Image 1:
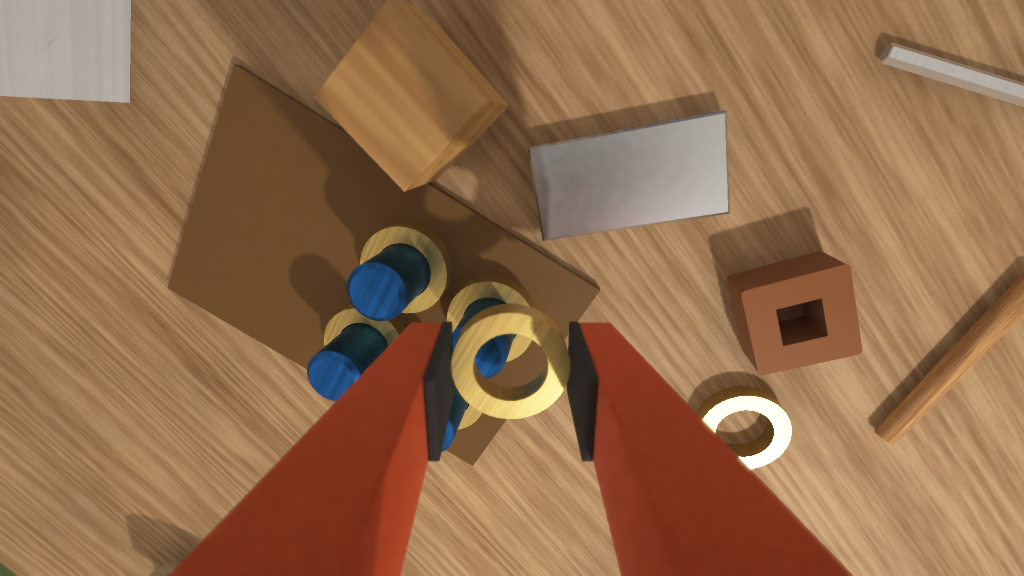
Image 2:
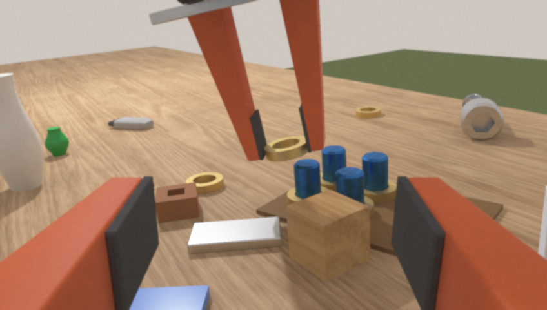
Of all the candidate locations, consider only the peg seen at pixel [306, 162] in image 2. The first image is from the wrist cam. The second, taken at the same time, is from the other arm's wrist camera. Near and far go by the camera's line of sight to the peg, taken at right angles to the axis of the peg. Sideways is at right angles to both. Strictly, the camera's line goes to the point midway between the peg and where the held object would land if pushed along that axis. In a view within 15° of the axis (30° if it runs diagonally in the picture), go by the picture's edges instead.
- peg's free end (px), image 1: (475, 354)
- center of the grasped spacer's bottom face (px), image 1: (510, 355)
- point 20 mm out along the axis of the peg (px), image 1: (454, 398)
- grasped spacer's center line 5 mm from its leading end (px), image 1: (510, 366)
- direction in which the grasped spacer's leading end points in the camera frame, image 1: [0.00, -0.33, 0.94]
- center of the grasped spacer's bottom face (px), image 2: (288, 153)
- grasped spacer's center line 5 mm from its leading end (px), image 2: (286, 145)
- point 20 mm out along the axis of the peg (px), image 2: (304, 129)
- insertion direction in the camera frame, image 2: [0.08, 0.95, 0.32]
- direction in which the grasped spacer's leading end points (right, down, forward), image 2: [0.22, 0.93, 0.30]
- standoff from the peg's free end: 7.2 mm
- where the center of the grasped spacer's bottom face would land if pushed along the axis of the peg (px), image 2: (288, 165)
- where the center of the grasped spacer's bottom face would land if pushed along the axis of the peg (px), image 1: (515, 342)

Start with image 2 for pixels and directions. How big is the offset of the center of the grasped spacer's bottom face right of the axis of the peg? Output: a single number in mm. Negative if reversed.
-10.2

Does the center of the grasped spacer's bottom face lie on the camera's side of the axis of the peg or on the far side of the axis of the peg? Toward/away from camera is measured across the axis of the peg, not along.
camera's side

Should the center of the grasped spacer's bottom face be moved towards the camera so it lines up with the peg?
no

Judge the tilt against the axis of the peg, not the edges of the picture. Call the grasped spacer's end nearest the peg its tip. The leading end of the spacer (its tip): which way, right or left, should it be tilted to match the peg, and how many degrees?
Left, 8°

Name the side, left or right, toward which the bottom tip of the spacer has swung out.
right

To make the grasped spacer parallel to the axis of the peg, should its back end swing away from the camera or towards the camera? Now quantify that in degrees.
0°

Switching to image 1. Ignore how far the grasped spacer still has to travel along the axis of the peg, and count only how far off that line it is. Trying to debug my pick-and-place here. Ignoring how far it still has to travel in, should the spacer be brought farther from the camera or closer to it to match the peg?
Farther

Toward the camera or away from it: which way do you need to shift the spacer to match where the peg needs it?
Away
